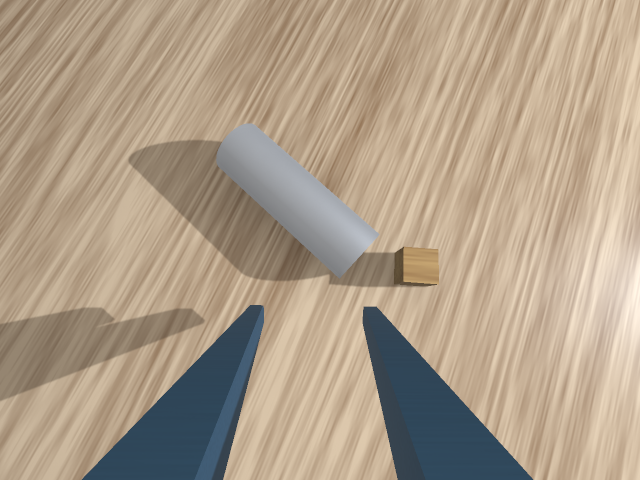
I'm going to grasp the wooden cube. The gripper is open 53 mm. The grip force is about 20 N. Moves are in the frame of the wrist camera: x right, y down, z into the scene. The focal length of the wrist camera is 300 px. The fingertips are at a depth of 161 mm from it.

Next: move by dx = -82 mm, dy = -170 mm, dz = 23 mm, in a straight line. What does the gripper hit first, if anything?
Nothing

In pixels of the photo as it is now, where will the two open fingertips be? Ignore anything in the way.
(135, 24) and (223, 27)
